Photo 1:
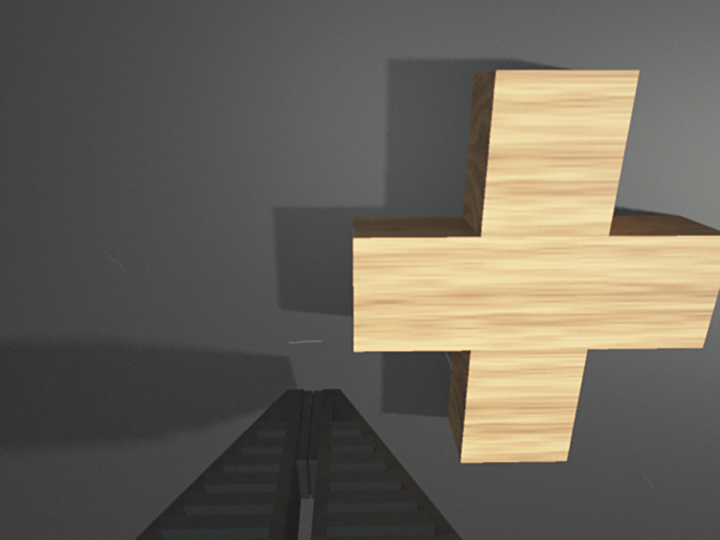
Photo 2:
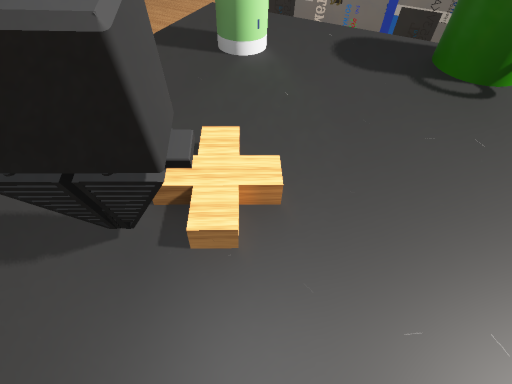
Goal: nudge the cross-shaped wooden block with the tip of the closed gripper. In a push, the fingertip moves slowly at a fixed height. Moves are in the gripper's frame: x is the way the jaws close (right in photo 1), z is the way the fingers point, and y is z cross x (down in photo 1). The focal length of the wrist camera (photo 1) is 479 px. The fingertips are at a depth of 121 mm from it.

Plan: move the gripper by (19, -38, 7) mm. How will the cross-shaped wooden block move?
It slides, and turns clockwise by about 25° (seen from above).

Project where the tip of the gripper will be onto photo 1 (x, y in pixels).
(393, 261)

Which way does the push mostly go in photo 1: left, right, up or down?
up

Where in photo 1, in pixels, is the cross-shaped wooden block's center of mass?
(523, 280)

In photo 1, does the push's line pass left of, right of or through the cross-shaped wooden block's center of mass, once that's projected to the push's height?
Left of it

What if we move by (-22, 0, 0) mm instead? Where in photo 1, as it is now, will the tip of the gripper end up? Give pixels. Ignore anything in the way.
(229, 409)

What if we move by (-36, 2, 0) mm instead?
(174, 415)

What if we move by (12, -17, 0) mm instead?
(360, 356)
